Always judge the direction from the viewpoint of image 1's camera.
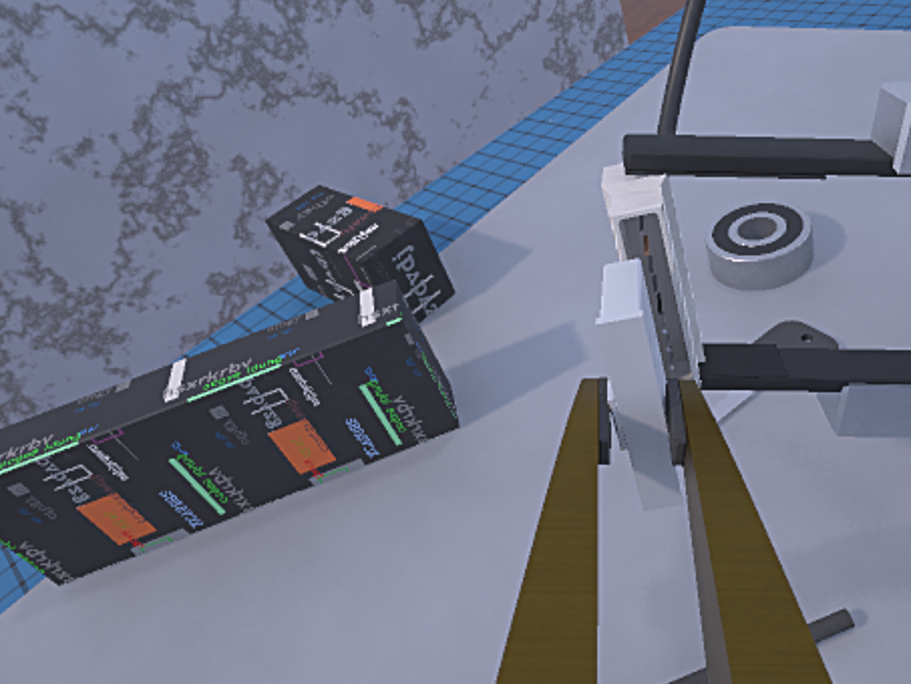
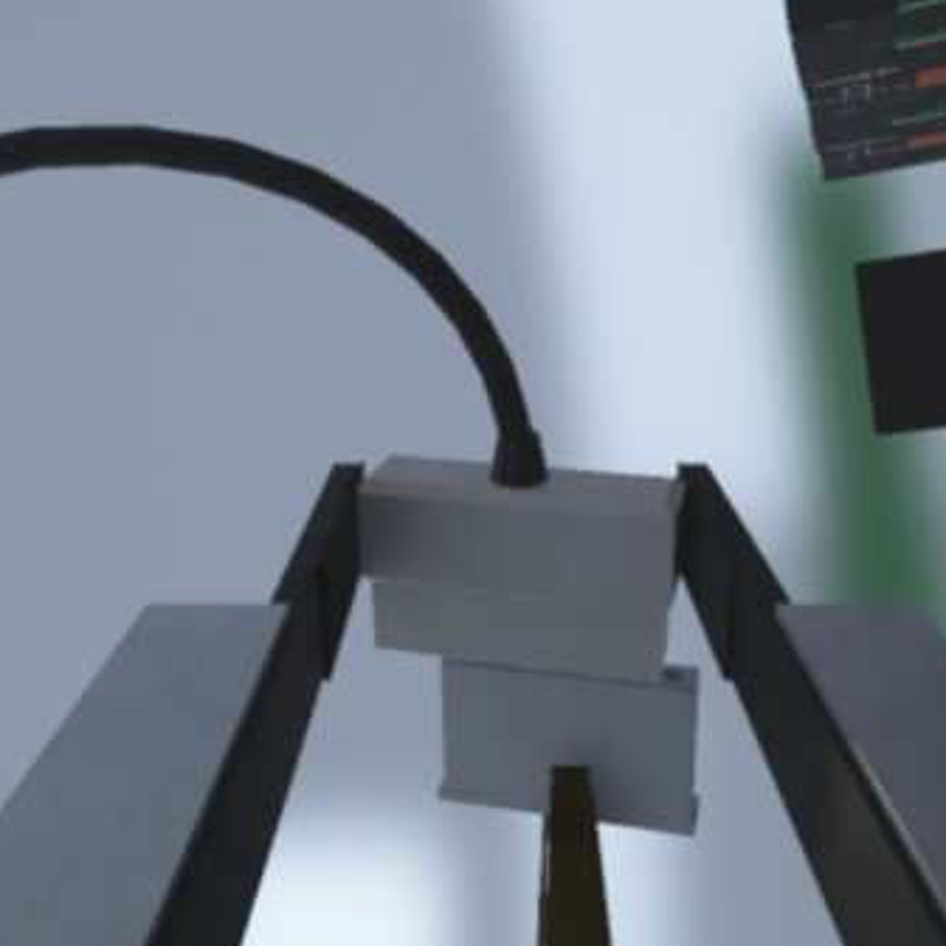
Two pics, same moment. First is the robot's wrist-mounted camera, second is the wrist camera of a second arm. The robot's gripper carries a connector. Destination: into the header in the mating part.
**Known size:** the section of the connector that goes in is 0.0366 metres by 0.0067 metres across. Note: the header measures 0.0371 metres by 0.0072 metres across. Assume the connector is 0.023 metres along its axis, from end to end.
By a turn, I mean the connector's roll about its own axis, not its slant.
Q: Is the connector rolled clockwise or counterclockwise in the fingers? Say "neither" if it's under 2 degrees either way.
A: Counterclockwise
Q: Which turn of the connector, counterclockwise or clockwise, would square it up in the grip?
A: Clockwise
